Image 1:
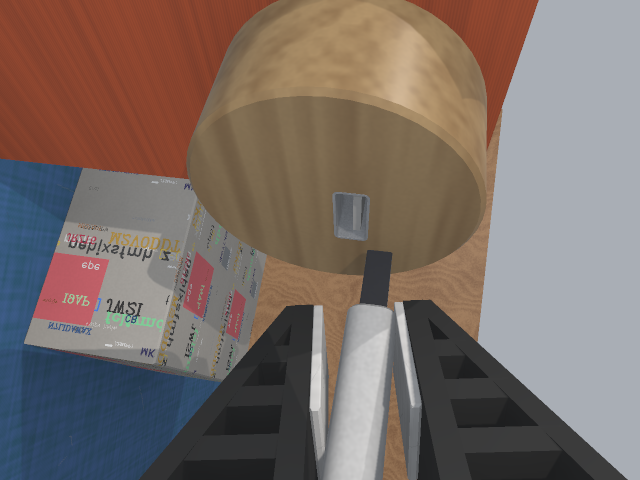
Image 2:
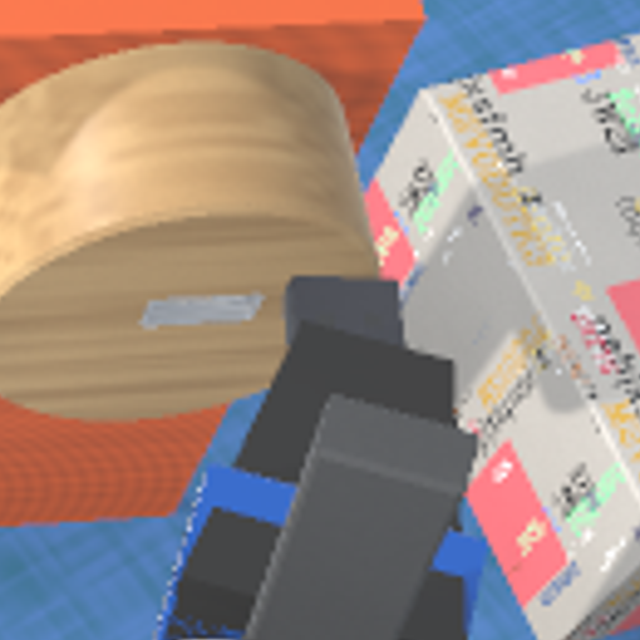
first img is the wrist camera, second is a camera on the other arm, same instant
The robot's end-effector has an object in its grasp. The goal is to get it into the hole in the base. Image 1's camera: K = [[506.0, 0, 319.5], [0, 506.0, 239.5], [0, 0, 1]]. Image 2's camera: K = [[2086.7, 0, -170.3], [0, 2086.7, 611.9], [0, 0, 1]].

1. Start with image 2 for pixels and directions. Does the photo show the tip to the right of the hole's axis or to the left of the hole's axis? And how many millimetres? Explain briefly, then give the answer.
Tip at x=339, y=286, hole at x=201, y=310
Gap along the axis ≈ 1.1 mm
Pushed straight in, it lands at x=337, y=278
Its miss has a component of 139.8 px to the right
Scale that way ≈ 9.12 px/mm
Offset = 139.8 / 9.12 = 15.3 mm
Final answer: 15.3 mm right

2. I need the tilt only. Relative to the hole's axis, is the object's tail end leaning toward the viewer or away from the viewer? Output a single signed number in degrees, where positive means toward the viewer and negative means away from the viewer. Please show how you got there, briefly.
If it were straight, the object would be seen about 62° from end-on
It's seen about 59° from end-on
Its tail end leans 62 - 59 = 3° toward the viewer, so its tip points away from the viewer
Final answer: 3

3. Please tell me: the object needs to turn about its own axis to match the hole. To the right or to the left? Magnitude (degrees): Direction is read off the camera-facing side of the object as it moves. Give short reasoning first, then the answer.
Across its tip, its midline runs from x=286, y=285 to x=392, y=287
Matched to the hole, that would run from x=286, y=284 to x=392, y=288
So it's rolled about 1° to the left
Final answer: 1° right

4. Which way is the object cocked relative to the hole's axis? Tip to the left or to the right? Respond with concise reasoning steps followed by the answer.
Tip at x=339, y=286
10 mm back along its center line: x=347, y=364
If it were straight, that would be at x=357, y=365
The difference has a component of 9.3 px to the left
At about 9.42 px/mm, that's 9.3 / 9.42 = 1.0 mm
Its tail end leans asin(1.0 / 10) = 6° that way, so its tip points to the right
Final answer: right
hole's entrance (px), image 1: x=351, y=217
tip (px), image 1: x=378, y=269
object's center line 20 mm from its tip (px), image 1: x=366, y=369
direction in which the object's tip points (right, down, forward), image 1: [0.17, -0.78, 0.60]
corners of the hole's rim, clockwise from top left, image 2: x=152, y=301, x=260, y=295, x=249, y=318, x=142, y=324
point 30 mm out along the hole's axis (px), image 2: x=248, y=550
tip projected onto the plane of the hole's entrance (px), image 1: x=379, y=264

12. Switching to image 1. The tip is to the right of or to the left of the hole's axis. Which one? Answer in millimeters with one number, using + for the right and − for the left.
6.1

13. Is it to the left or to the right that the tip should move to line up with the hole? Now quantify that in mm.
6.1 mm left
